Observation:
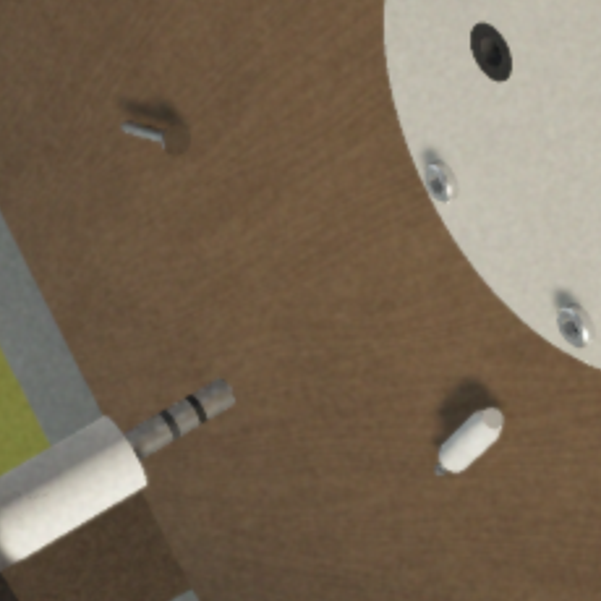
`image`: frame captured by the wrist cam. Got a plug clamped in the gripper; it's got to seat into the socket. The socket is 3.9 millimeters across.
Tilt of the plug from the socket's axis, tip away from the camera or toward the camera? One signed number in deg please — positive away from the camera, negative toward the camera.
-1

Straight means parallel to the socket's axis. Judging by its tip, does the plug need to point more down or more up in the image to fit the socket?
down

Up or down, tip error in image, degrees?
Up 2°

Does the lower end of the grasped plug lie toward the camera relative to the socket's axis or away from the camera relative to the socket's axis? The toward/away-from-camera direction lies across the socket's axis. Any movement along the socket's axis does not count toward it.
Away

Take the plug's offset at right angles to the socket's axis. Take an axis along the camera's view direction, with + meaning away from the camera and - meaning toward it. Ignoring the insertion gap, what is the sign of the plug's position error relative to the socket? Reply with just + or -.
+

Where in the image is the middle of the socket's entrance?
[491, 52]

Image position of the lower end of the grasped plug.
[229, 389]

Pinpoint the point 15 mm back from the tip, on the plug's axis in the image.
[116, 455]

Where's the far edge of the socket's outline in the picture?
[483, 57]

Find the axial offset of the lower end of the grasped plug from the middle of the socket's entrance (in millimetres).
45

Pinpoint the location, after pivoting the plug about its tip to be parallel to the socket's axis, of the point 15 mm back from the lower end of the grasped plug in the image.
[114, 451]

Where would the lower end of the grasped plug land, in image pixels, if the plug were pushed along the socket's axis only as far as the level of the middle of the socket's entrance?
[528, 228]

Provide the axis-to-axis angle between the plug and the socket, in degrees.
2
